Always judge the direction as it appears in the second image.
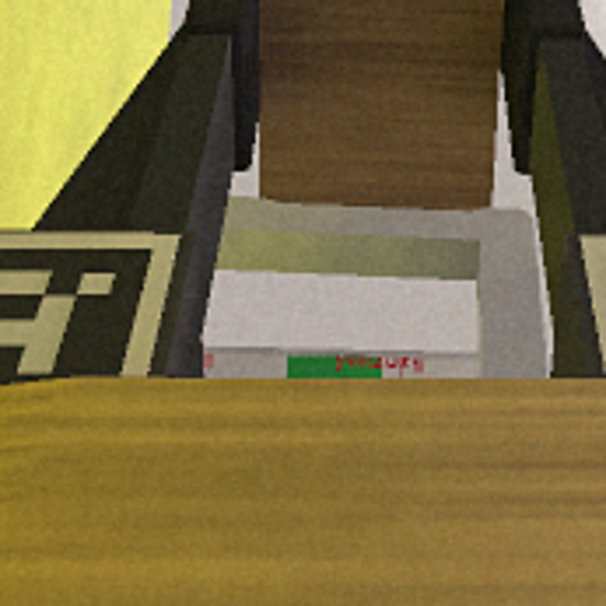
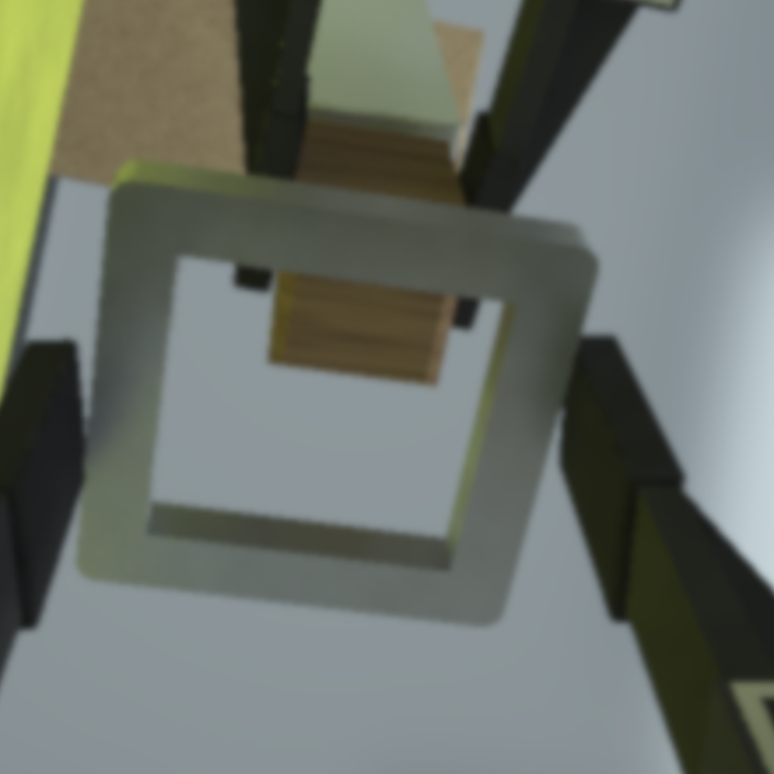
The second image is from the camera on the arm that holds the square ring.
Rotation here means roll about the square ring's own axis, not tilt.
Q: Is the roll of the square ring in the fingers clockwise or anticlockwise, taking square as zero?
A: Clockwise

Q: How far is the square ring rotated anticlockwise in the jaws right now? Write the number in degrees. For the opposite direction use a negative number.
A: -9.1
